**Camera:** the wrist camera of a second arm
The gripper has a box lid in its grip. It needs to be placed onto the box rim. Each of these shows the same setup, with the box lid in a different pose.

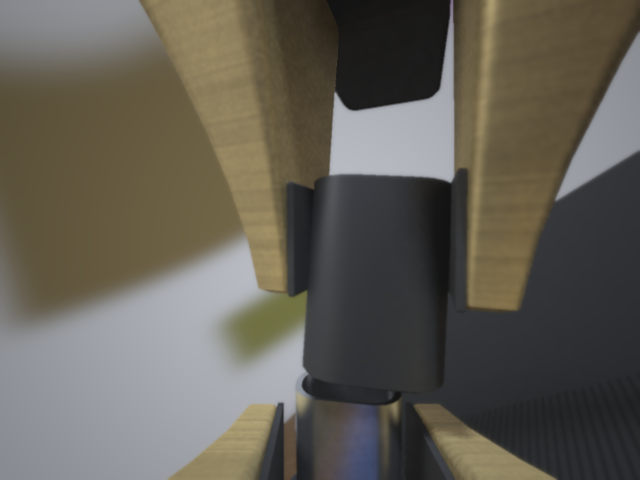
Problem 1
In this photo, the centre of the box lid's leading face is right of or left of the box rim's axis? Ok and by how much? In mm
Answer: 3.5 mm right
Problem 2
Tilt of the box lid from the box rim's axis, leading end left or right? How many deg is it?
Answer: 3° left
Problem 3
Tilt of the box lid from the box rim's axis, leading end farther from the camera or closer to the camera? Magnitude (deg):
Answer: 5° closer
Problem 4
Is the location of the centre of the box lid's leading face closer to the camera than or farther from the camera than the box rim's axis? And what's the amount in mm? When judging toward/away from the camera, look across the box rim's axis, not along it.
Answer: 0.0 mm
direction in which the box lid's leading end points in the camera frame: [-0.07, 1.00, -0.04]

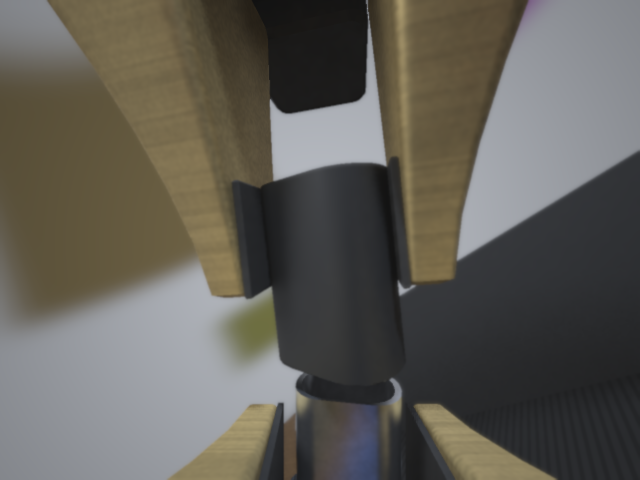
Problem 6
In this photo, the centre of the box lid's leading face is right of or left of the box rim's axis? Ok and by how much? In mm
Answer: 1.3 mm left
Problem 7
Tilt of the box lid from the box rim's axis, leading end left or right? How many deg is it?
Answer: 6° right
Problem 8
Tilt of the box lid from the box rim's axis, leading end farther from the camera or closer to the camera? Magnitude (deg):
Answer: 0°
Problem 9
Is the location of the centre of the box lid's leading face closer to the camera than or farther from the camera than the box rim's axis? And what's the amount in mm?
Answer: 1.1 mm farther
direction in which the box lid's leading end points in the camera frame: [0.11, 0.99, 0.03]

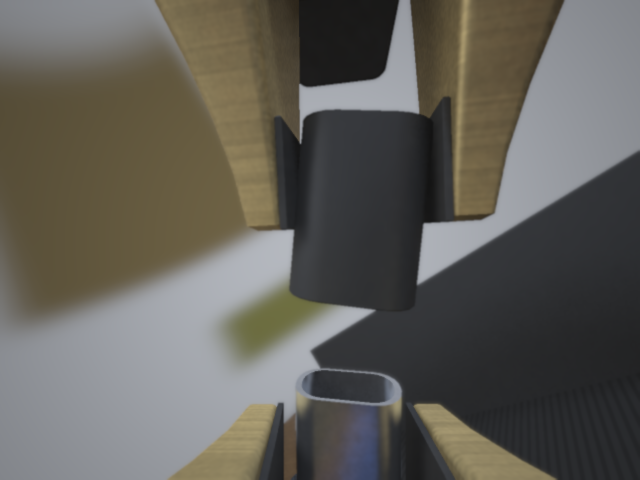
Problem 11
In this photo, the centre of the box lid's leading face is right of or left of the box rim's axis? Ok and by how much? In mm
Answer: 0.5 mm right
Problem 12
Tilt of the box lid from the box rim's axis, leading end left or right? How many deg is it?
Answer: 5° left
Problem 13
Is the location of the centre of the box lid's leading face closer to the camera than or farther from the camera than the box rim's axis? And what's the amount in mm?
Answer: 4.6 mm farther
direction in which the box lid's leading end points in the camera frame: [-0.09, 0.99, 0.06]

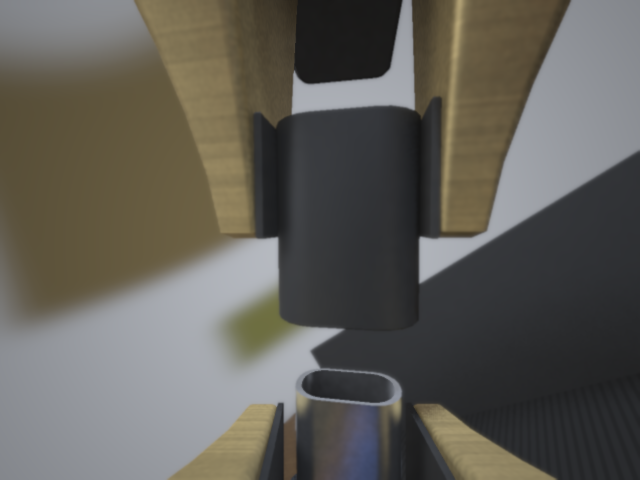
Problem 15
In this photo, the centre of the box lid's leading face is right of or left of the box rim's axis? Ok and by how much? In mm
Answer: 0.0 mm
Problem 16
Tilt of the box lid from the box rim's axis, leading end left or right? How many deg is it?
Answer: 0°
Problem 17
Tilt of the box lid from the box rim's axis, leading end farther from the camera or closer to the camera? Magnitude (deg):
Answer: 0°
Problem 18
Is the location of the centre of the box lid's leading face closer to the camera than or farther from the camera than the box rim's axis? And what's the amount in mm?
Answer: 0.0 mm
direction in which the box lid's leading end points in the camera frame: [0.01, 1.00, 0.05]
